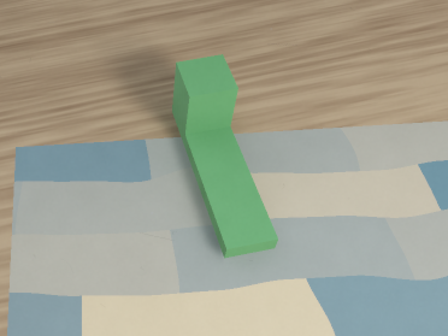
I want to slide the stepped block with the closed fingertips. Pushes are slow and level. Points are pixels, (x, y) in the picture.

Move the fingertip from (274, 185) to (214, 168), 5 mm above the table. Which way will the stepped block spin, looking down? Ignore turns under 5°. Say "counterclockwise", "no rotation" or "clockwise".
clockwise

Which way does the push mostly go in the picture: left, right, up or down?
left
